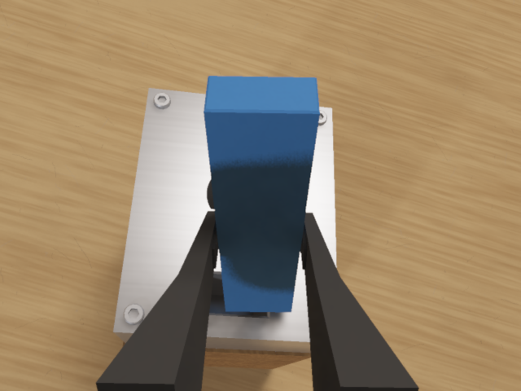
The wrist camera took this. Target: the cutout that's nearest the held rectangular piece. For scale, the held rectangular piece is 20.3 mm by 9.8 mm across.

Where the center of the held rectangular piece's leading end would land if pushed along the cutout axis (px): [257, 299]
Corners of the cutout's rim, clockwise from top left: [198, 272], [268, 276], [267, 316], [194, 311]

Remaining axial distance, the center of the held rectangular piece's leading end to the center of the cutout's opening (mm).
Unclear from nearly end-on: probably 0 to 7 mm. A side view would settle it.
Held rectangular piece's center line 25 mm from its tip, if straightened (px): [271, 280]

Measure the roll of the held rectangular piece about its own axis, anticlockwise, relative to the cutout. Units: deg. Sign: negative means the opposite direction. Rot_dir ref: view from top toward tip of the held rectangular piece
0

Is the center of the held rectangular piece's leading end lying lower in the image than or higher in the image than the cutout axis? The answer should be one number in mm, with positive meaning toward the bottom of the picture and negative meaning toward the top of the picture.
2

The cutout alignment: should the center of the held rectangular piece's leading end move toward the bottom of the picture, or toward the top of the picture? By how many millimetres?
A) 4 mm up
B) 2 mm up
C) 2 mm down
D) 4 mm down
B
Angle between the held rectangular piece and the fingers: 68°

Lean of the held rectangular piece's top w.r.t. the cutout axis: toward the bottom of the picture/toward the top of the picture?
Up

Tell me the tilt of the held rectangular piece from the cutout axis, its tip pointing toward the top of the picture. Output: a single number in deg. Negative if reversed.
-15
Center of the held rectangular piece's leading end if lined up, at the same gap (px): [233, 291]
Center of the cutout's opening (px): [232, 293]
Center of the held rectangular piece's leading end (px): [258, 297]
